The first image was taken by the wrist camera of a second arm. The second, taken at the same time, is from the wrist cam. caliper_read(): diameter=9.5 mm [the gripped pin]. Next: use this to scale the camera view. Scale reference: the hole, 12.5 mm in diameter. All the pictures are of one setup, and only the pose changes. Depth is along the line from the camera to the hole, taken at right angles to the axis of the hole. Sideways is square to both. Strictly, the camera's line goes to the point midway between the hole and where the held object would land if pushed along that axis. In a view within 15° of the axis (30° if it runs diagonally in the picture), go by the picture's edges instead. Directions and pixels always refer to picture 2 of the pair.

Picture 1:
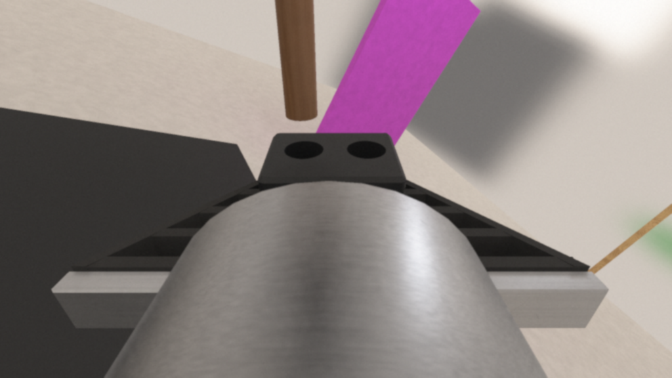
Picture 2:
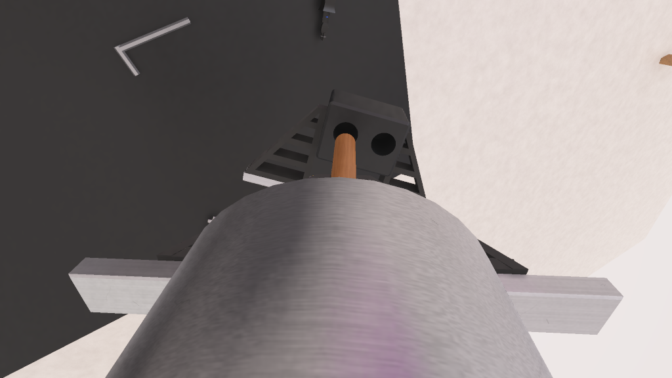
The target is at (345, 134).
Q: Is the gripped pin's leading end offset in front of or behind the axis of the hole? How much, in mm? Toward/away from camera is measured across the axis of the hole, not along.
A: 0.0 mm
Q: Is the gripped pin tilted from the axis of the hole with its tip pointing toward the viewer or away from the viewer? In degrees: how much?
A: 0°
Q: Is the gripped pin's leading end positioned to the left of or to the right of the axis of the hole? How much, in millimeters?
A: 0.0 mm
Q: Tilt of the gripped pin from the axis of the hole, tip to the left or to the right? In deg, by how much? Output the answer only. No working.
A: 0°
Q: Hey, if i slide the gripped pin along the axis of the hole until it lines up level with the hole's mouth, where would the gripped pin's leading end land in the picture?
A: (345, 134)

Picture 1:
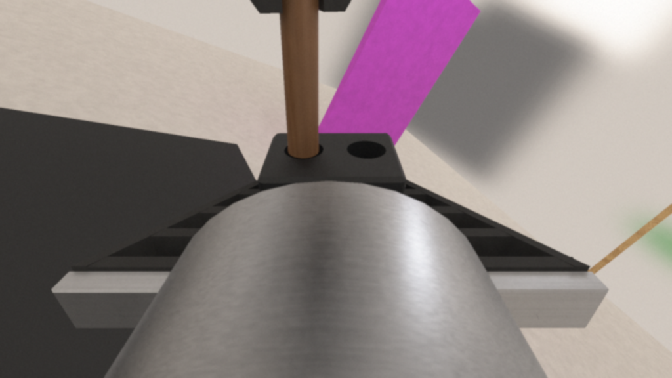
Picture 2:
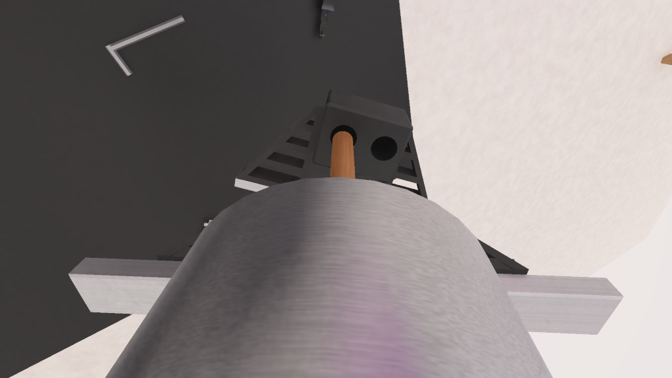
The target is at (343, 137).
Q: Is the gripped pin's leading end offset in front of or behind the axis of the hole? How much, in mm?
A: behind, 1.3 mm
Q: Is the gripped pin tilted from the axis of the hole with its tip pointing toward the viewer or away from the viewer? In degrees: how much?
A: toward, 2°
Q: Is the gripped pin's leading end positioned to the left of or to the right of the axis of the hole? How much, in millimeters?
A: left, 0.3 mm
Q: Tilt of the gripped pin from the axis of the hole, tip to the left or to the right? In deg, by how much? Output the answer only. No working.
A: left, 1°
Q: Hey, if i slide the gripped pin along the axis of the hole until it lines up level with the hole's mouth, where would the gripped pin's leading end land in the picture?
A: (342, 140)

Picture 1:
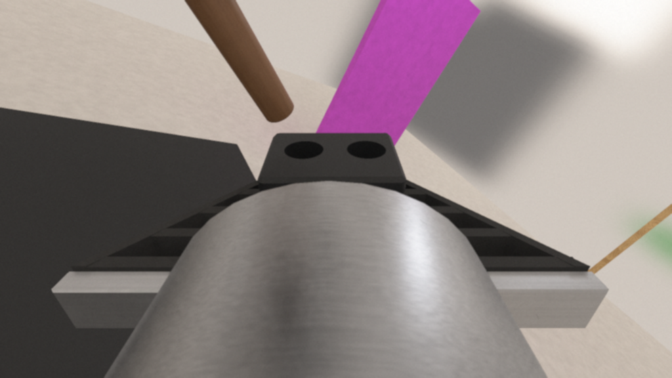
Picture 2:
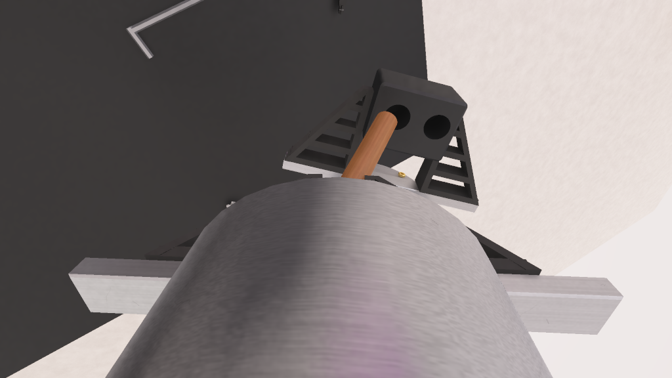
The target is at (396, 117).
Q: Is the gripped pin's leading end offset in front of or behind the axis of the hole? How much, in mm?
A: in front, 5.3 mm
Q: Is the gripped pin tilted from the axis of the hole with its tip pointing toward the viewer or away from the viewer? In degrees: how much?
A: toward, 9°
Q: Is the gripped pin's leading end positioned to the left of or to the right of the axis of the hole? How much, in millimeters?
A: left, 4.7 mm
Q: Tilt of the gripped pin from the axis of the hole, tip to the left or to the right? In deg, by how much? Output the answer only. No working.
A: right, 27°
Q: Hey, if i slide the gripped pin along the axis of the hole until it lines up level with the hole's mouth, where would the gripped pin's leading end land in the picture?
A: (384, 110)

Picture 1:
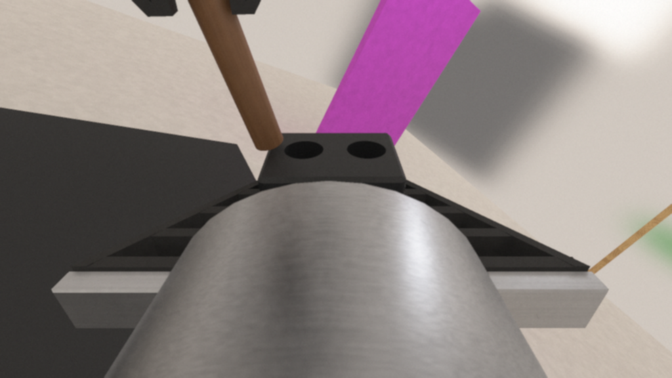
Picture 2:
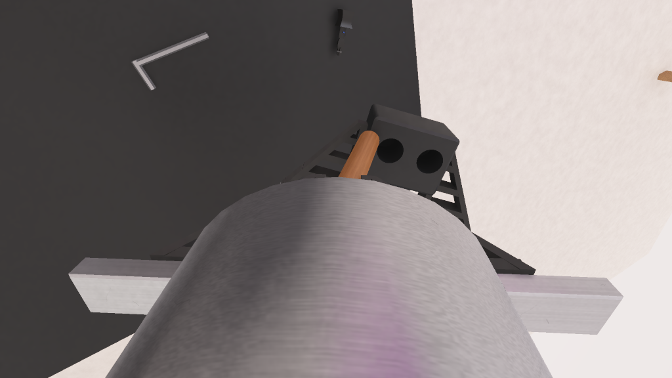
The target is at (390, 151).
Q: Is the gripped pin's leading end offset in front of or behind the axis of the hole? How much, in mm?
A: in front, 8.3 mm
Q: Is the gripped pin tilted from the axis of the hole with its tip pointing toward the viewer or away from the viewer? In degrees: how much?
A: toward, 2°
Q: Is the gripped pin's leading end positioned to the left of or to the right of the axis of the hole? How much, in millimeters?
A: left, 8.3 mm
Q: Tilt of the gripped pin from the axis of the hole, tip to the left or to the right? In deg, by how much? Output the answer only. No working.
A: right, 14°
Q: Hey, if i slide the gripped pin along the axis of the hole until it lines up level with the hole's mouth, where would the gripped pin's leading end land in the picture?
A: (369, 139)
